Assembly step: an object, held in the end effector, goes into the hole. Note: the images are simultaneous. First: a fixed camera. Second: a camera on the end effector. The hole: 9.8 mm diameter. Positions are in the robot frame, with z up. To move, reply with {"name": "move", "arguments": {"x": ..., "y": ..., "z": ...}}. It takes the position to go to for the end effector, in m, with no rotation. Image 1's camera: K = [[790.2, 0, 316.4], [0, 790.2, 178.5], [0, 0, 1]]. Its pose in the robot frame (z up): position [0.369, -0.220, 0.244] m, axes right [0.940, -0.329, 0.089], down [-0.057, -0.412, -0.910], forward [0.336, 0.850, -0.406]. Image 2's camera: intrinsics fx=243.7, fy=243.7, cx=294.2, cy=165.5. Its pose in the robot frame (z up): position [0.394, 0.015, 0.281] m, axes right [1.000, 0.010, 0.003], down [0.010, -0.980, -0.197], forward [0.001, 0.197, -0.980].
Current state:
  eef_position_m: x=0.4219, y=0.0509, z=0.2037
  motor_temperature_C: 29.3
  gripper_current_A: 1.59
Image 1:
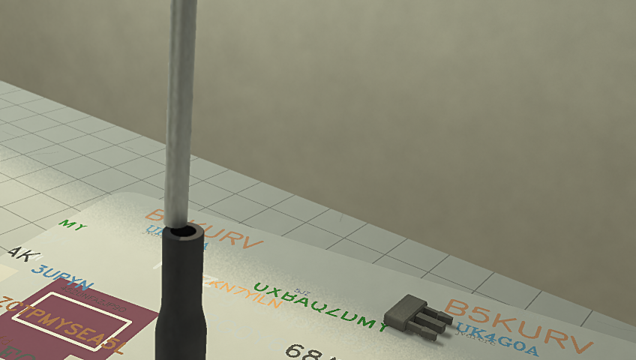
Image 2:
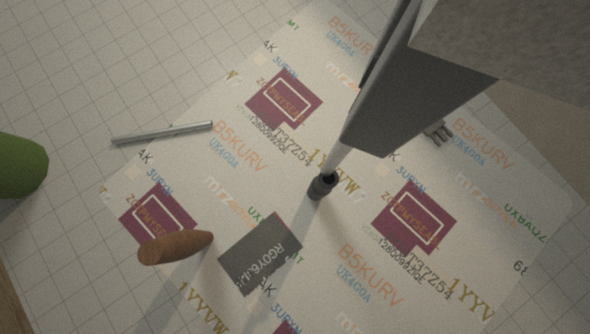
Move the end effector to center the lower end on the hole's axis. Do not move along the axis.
{"name": "move", "arguments": {"x": 0.4239, "y": 0.0448, "z": 0.2037}}
